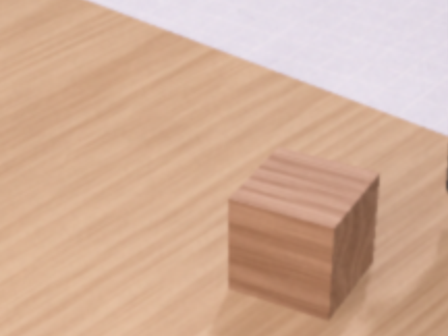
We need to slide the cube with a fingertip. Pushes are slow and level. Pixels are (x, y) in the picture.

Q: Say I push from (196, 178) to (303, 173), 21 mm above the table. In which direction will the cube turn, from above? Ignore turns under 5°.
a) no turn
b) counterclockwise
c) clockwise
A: c
